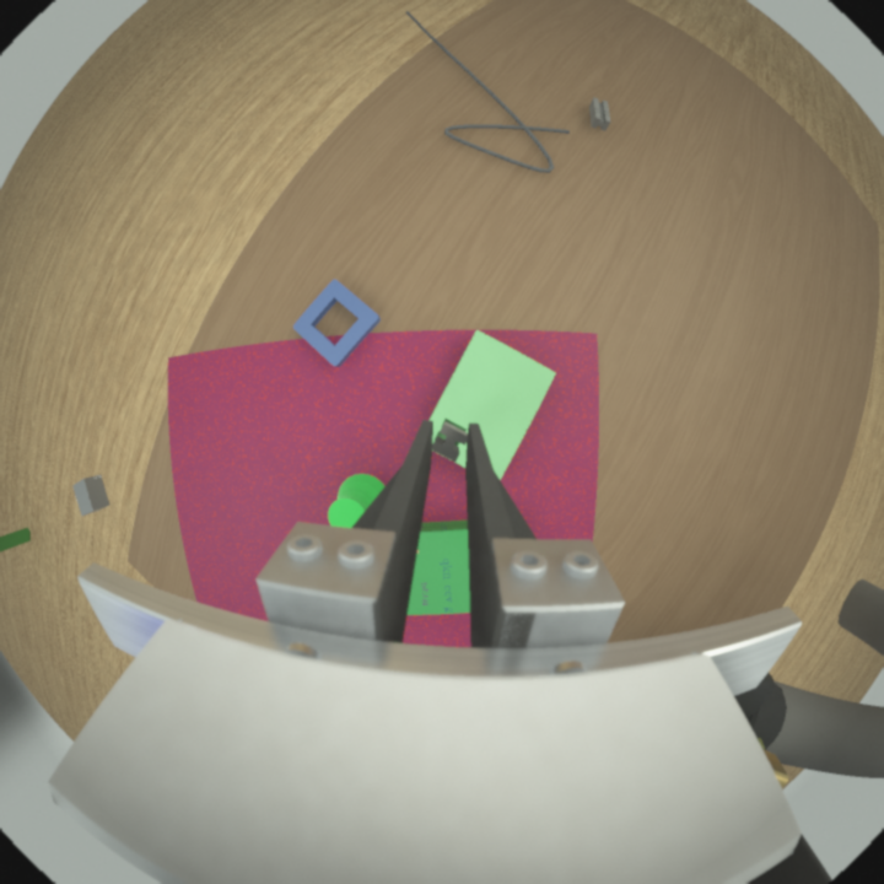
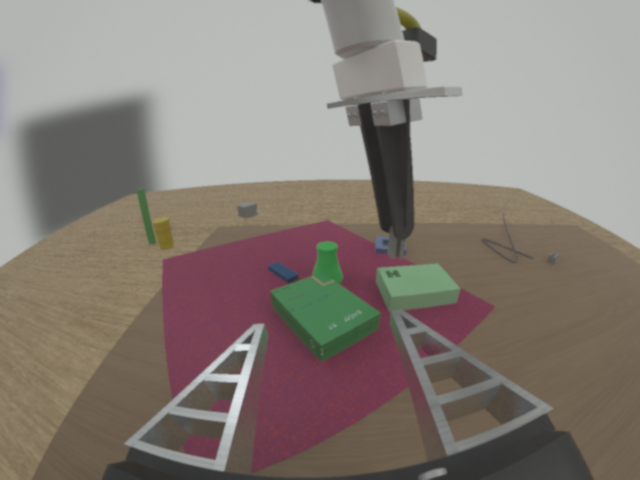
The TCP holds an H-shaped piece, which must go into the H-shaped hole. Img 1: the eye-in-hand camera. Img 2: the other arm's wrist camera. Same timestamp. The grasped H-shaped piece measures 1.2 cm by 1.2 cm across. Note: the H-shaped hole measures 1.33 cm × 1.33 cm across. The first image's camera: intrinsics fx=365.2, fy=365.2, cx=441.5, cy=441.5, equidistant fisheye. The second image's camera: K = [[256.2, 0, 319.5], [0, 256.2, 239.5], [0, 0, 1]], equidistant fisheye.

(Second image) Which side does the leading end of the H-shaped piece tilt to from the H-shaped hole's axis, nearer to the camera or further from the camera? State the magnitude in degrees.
nearer, 0.1°
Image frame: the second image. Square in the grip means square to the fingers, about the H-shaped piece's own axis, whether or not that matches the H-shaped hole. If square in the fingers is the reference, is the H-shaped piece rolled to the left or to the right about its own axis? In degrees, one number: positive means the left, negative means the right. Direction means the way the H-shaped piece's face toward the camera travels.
24.2
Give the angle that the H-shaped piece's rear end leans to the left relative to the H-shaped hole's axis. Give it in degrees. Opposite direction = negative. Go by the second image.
-0.1
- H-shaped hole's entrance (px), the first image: (450, 434)
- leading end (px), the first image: (450, 437)
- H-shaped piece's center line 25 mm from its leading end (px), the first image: (449, 442)
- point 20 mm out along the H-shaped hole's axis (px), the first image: (450, 437)
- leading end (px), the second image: (395, 255)
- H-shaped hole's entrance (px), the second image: (392, 273)
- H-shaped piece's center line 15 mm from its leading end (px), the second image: (396, 241)
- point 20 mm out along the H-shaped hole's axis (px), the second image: (395, 255)
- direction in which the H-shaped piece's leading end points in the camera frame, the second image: [0.02, 0.92, 0.40]
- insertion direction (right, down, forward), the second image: [0.02, 0.92, 0.40]
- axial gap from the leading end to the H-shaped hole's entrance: 19.9 mm
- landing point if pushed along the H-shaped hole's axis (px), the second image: (392, 273)
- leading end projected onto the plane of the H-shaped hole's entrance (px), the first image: (450, 434)
